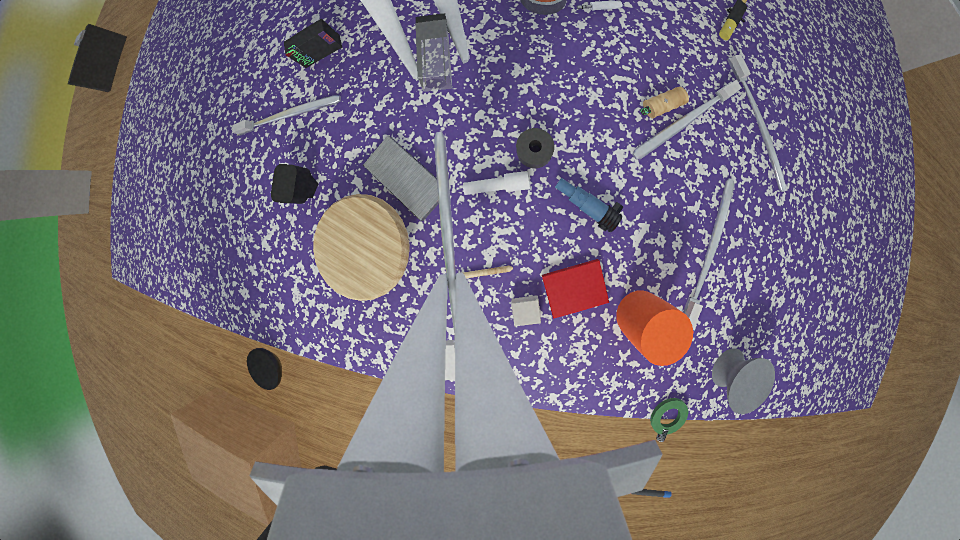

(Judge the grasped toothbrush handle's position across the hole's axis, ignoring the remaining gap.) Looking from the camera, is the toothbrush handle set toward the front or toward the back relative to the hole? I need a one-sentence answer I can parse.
It is set toward the back.

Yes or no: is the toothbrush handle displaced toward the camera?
No

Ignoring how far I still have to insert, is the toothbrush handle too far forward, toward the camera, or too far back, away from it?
It's too far back.
